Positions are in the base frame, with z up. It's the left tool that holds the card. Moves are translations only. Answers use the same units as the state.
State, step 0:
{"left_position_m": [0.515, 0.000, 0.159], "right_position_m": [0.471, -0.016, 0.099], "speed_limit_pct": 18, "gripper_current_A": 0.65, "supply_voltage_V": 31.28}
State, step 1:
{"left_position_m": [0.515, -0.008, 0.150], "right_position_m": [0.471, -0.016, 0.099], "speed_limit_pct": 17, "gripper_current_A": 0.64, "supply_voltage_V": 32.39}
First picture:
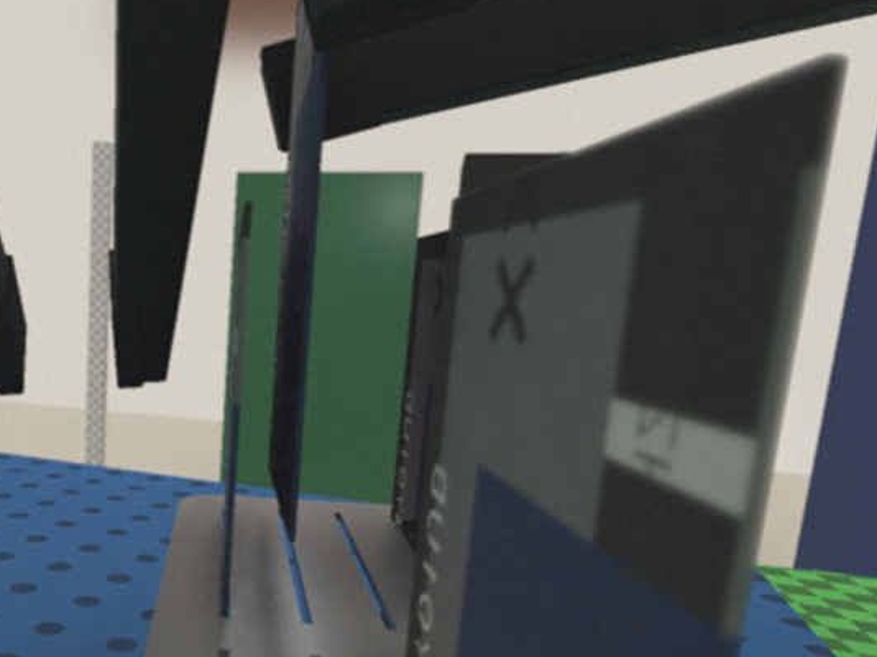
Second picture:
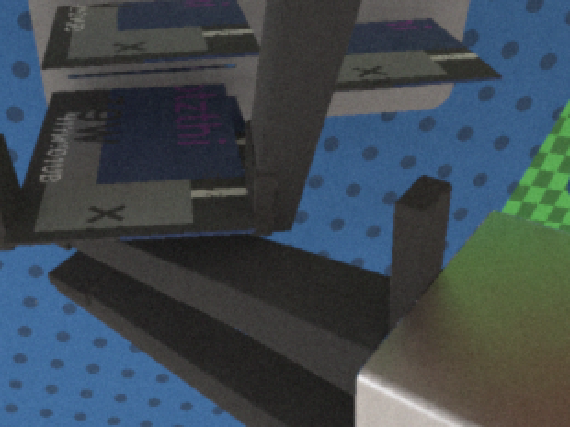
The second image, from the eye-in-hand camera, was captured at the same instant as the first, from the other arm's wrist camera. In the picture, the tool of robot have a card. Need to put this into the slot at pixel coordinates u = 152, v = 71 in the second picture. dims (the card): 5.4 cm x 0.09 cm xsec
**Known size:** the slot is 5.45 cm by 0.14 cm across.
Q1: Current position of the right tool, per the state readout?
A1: [0.471, -0.016, 0.099]
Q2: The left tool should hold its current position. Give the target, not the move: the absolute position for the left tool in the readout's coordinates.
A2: [0.515, -0.008, 0.150]
